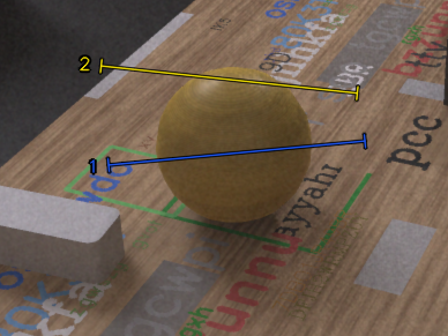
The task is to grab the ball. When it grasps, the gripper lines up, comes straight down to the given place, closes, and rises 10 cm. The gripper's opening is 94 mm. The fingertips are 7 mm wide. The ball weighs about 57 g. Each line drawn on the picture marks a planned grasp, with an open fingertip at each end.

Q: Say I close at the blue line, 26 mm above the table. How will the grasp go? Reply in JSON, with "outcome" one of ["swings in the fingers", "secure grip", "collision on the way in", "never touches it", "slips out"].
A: {"outcome": "secure grip"}
